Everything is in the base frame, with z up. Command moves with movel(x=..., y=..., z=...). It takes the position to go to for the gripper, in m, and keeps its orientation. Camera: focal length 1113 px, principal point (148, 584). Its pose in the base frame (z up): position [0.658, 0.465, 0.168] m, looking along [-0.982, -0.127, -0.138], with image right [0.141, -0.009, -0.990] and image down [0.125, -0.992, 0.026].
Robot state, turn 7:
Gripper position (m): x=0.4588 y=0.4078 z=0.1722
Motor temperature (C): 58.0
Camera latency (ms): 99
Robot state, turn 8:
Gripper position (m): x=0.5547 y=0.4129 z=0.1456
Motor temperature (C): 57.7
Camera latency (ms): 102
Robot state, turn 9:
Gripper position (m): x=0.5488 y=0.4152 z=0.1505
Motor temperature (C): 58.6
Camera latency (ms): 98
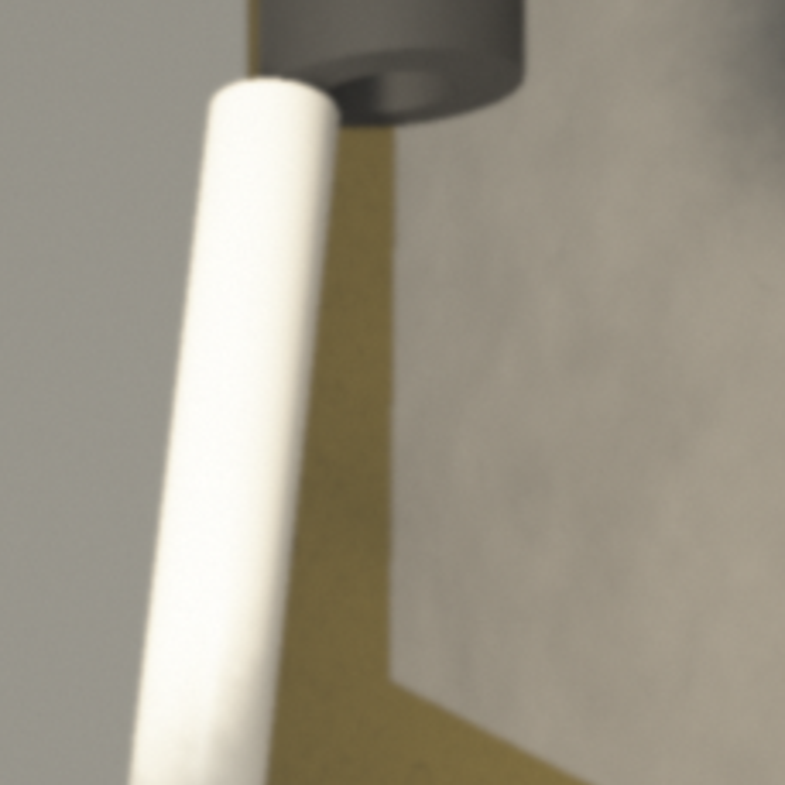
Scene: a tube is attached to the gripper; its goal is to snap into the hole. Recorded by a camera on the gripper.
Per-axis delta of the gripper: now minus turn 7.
x=0.0900 y=0.0074 z=-0.0217
